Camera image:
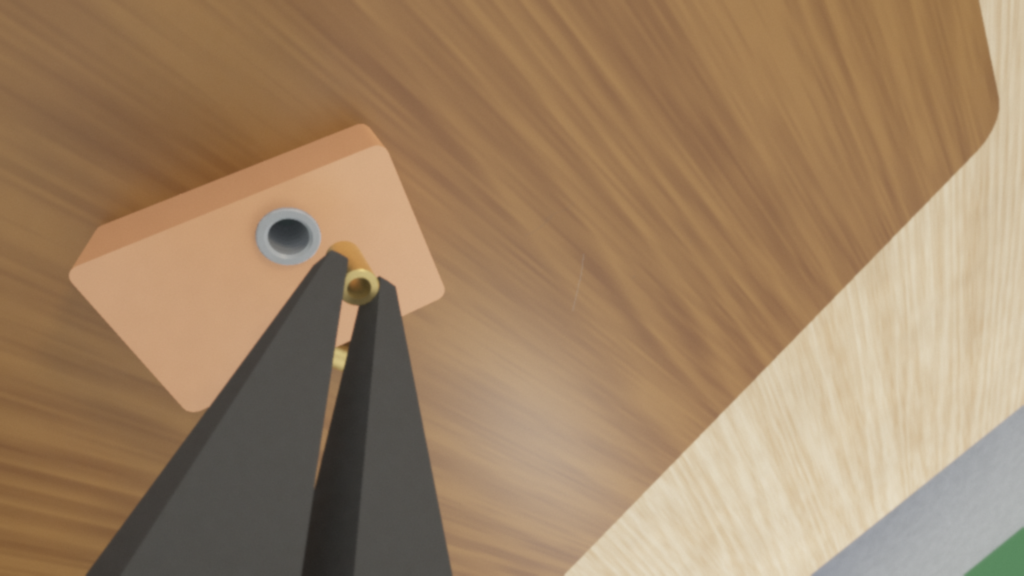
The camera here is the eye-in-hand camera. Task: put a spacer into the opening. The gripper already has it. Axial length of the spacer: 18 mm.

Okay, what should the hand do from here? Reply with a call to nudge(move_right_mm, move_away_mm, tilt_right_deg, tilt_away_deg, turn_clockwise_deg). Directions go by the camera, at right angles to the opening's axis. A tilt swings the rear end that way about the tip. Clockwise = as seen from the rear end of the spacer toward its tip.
nudge(-11.5, -0.5, -4, 2, 0)
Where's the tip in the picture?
[343, 257]
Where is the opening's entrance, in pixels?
[289, 238]
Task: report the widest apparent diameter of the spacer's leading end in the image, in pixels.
36
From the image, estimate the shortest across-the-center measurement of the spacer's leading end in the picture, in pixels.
32
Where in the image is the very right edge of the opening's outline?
[309, 234]
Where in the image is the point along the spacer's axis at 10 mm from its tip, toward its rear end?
[351, 273]
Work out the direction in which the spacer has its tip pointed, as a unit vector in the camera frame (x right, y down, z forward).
[-0.43, -0.40, 0.81]
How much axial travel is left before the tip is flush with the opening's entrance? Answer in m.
0.017 m
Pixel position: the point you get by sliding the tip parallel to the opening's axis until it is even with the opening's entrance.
[335, 231]
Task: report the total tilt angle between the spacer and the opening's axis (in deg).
4.1
